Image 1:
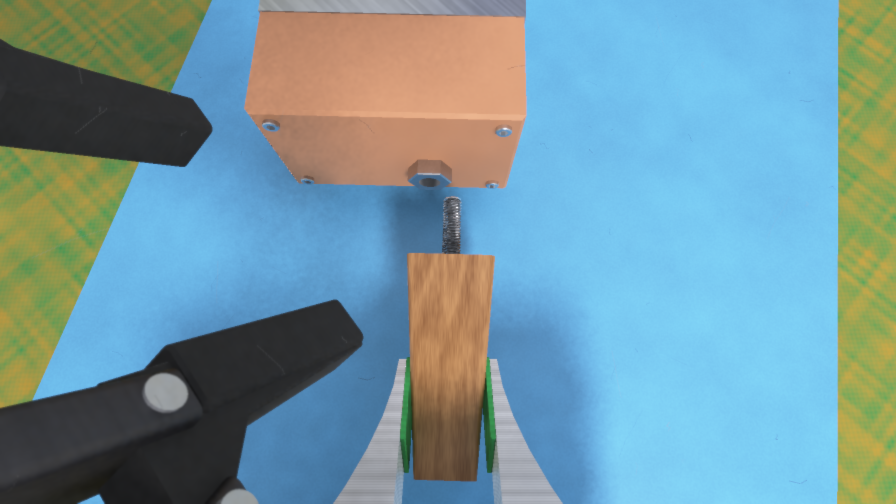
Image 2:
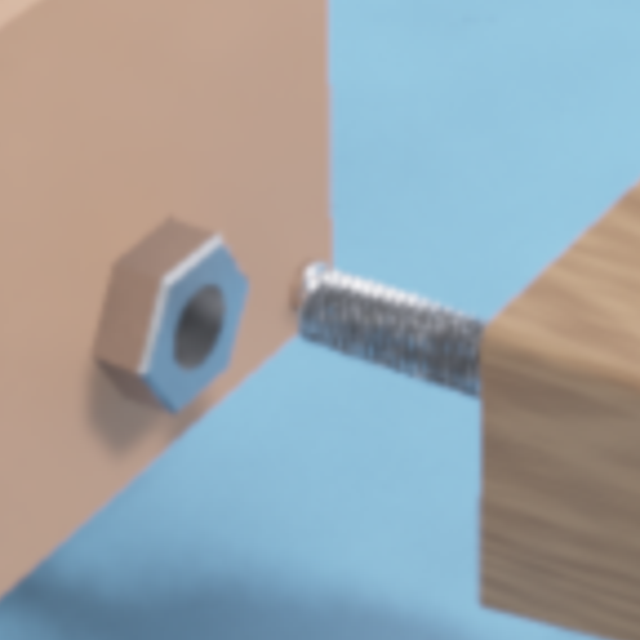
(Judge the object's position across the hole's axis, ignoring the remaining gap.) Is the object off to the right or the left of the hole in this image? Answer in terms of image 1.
The right

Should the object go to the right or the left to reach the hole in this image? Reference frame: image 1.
The left
